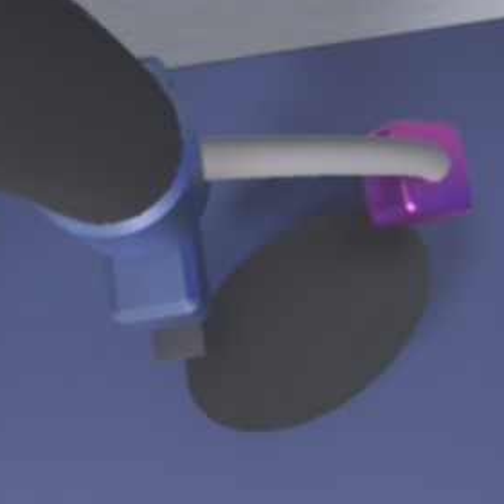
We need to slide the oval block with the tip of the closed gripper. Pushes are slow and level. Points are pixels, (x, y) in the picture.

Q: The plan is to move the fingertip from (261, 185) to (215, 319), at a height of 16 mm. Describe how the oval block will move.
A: It slides, and turns counterclockwise by about 20° (seen from above).
